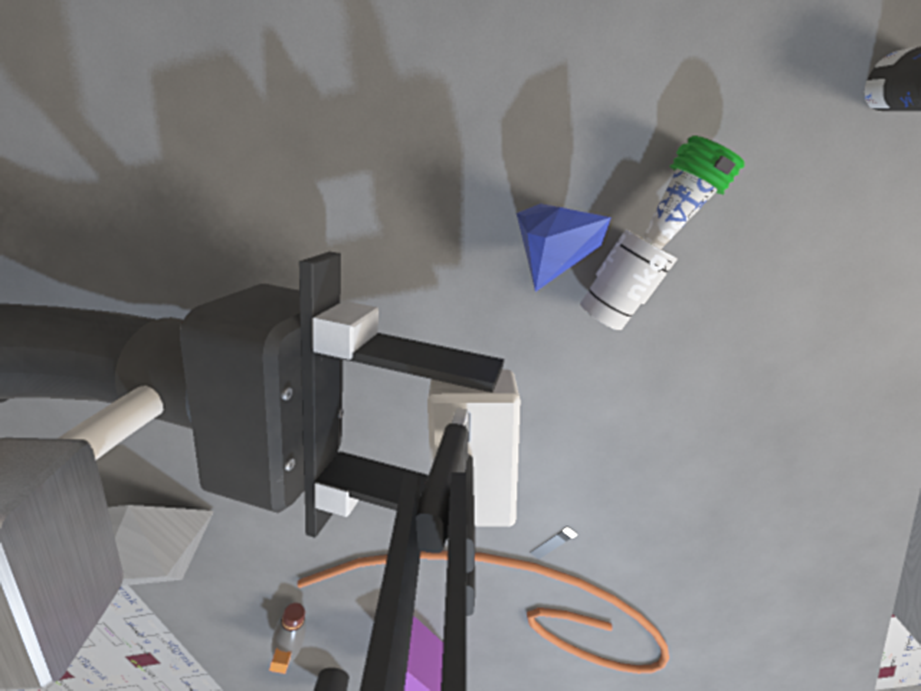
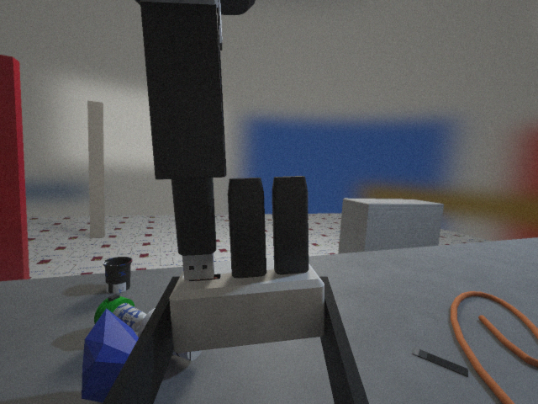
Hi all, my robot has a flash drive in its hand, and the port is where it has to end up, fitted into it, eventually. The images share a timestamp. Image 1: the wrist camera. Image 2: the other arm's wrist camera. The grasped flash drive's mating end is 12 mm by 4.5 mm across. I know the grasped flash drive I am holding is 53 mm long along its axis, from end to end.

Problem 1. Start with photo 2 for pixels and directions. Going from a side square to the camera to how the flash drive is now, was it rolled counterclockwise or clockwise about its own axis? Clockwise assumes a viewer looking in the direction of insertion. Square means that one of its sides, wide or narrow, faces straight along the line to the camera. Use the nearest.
clockwise
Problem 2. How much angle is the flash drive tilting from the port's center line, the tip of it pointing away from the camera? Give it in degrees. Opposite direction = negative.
9
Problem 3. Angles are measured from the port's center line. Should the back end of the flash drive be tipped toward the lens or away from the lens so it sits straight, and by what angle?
Away from the lens, 9°
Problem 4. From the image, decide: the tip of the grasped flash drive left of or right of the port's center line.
left
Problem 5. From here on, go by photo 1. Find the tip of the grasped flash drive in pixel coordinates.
(462, 422)
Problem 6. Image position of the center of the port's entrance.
(462, 427)
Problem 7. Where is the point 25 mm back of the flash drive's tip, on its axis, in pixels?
(449, 465)
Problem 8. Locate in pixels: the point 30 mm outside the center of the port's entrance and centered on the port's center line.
(462, 479)
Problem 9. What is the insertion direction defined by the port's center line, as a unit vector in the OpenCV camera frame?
[0.01, -0.35, 0.94]
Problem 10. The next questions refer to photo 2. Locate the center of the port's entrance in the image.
(205, 277)
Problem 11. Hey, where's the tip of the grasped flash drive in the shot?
(199, 276)
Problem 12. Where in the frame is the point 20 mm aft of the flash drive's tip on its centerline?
(196, 232)
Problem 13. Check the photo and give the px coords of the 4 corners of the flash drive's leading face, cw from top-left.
(186, 274), (214, 273), (213, 278), (184, 280)
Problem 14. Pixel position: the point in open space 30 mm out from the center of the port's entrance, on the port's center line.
(200, 207)
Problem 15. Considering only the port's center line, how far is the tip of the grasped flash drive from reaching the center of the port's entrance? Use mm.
0.6 mm
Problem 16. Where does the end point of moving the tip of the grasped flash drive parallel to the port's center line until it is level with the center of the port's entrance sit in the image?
(199, 278)
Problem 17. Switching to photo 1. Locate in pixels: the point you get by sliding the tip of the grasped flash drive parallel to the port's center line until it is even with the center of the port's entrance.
(462, 421)
